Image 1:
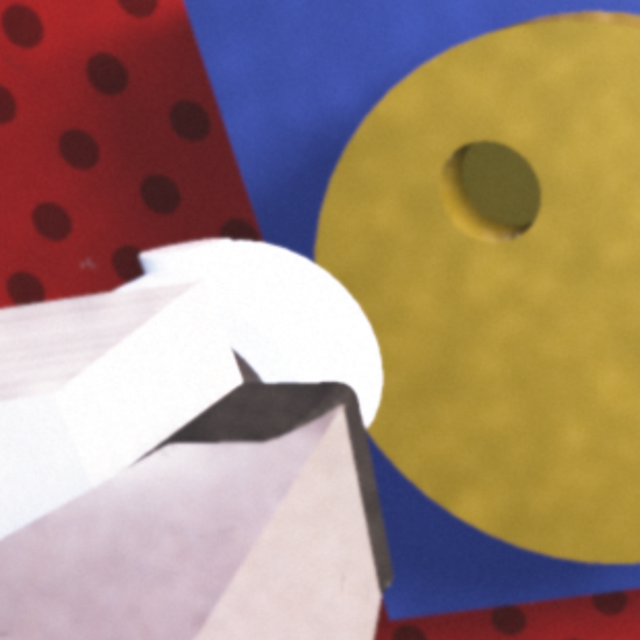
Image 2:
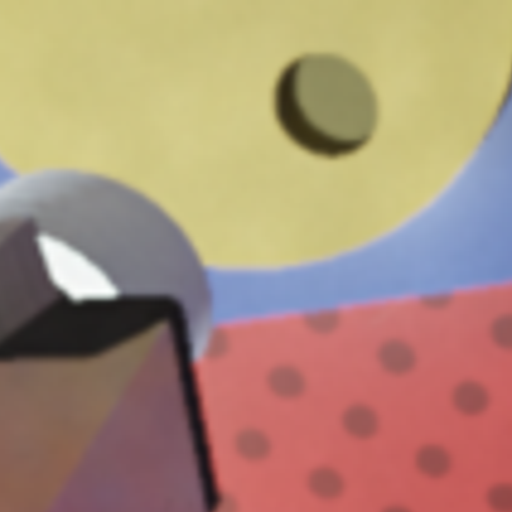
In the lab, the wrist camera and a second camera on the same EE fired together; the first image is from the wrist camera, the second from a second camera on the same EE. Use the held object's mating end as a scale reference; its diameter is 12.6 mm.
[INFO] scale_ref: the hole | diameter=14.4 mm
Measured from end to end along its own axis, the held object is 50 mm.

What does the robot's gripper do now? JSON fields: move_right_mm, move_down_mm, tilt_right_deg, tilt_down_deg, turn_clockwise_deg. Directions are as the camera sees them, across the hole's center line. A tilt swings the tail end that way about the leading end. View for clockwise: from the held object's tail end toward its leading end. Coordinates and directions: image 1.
{"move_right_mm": -0.1, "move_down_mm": 0.1, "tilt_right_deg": 0, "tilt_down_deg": 0, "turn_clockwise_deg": 0}
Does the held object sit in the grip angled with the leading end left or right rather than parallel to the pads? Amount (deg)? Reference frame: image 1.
0°
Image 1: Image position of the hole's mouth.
(490, 192)
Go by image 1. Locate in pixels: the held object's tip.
(308, 325)
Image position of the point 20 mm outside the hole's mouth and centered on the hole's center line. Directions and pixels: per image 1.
(445, 225)
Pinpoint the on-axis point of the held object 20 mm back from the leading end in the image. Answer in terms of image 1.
(211, 396)
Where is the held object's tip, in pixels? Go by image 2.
(136, 253)
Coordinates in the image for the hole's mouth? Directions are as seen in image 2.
(325, 106)
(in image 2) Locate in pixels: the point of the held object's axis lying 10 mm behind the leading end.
(90, 289)
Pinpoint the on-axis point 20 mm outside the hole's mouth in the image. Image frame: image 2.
(279, 141)
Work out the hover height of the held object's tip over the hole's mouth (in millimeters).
63
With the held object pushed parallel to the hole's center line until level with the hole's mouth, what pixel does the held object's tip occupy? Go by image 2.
(325, 106)
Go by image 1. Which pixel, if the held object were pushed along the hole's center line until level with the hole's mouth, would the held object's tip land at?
(490, 191)
